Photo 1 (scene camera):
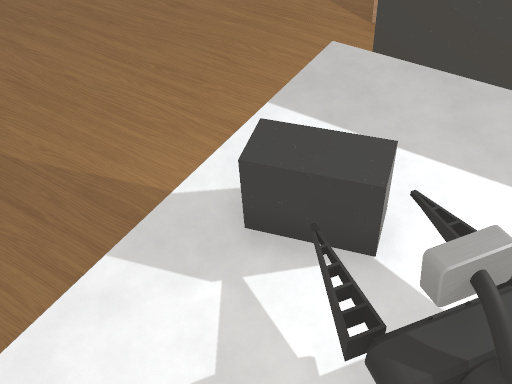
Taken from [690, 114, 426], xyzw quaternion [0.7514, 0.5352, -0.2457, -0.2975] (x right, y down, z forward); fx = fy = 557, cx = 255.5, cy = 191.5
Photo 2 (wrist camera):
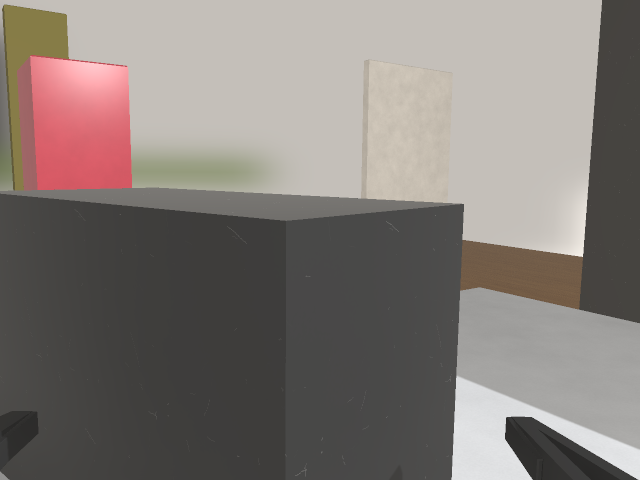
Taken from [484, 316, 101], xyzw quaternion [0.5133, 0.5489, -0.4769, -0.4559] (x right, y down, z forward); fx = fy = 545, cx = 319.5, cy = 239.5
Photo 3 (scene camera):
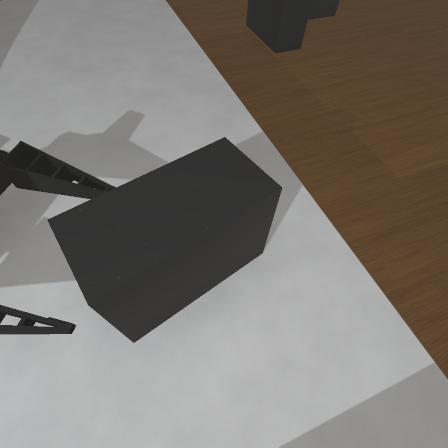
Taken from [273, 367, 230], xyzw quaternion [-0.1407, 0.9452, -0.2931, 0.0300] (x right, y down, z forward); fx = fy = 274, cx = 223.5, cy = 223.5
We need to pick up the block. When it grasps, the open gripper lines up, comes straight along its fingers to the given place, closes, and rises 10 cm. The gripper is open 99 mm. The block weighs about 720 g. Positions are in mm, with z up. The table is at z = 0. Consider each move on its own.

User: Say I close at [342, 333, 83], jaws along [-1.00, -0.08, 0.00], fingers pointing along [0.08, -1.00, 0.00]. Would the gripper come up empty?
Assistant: Yes

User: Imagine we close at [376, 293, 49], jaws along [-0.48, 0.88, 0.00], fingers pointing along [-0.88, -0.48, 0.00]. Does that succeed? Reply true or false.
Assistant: false
